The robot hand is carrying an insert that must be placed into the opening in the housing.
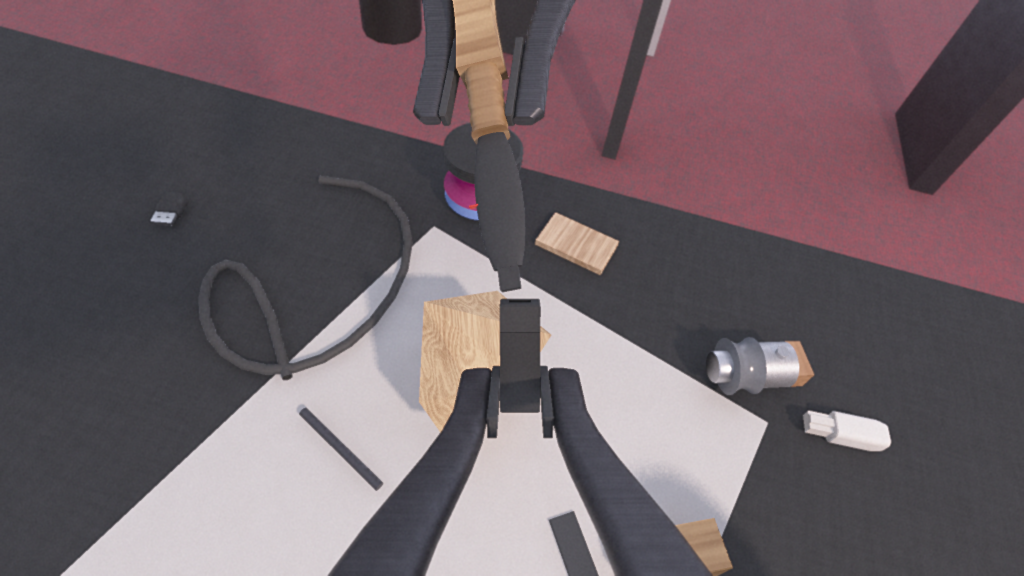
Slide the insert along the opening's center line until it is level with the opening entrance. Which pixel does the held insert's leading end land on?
[510, 304]
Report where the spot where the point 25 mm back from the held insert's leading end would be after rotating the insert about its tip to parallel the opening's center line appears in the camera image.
[510, 165]
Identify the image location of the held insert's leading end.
[510, 289]
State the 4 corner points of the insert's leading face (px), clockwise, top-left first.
[499, 290], [520, 286], [521, 289], [501, 292]
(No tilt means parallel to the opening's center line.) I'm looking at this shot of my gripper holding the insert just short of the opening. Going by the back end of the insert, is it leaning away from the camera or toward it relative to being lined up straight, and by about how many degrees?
Away from the camera, 32.4°
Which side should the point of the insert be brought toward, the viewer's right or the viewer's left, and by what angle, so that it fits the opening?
The viewer's left, 7.0°
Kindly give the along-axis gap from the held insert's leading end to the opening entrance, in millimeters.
3.1 mm
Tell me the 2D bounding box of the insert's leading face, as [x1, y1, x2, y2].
[499, 286, 521, 292]
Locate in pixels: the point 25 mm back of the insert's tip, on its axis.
[497, 181]
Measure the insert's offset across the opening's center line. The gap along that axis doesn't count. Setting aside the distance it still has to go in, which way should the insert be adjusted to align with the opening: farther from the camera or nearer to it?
Farther
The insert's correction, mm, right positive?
1.9 mm
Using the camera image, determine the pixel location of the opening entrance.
[520, 301]
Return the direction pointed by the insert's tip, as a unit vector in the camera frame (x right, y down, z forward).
[0.13, 0.94, -0.33]
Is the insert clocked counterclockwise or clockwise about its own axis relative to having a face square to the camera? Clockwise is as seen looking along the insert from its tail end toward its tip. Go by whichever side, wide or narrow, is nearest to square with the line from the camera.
Clockwise
